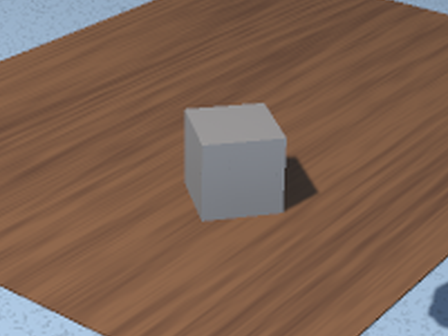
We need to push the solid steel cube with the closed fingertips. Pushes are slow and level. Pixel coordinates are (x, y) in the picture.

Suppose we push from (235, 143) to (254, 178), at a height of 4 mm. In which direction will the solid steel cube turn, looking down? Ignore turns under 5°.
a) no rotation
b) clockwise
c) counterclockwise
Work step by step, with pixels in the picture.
In the picture, it goes mostly down.
The center of mass is at (233, 161). Projected to the push's height, it's at (232, 187).
The push's line passes right of the center of mass.
Pushing down, right of the center of mass, turns it clockwise.
Answer: b
